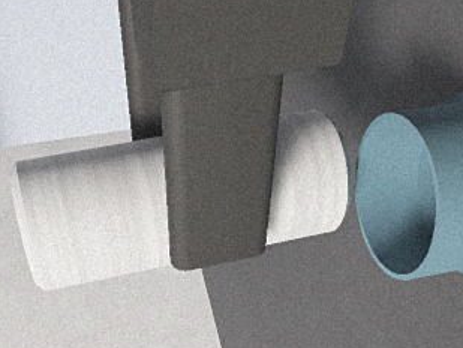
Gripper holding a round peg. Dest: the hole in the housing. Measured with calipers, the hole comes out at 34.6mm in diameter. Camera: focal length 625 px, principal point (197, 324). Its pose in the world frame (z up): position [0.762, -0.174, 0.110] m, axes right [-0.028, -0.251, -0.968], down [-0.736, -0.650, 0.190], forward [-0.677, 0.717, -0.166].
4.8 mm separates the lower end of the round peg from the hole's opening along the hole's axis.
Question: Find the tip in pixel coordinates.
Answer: (327, 170)

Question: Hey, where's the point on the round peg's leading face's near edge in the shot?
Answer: (350, 165)

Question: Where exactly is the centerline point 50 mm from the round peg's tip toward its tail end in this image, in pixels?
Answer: (136, 207)

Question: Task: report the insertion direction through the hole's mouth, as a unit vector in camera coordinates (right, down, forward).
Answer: [0.97, -0.19, 0.17]

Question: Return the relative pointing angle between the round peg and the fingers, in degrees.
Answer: 90.0°

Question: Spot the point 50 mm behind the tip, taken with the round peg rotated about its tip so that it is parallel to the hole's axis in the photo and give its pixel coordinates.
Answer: (135, 201)

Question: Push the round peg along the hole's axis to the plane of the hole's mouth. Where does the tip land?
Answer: (344, 168)

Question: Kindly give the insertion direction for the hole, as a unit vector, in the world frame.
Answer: [0.00, 0.00, -1.00]

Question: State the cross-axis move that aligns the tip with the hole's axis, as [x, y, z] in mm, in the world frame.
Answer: [4.7, -23.7, 0.0]

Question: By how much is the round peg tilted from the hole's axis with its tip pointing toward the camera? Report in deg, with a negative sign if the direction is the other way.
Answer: -0.6

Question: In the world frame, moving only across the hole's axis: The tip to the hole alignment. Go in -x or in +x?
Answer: +x

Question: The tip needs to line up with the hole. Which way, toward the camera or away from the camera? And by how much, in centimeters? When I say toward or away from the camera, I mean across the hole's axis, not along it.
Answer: Toward, 2.24 cm

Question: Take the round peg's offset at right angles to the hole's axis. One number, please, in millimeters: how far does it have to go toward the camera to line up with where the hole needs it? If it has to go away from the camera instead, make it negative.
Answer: +22.4 mm

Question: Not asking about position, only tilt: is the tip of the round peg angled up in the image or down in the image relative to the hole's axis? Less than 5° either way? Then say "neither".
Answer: neither

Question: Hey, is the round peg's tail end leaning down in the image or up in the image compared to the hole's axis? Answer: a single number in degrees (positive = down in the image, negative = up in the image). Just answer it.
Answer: +1.6
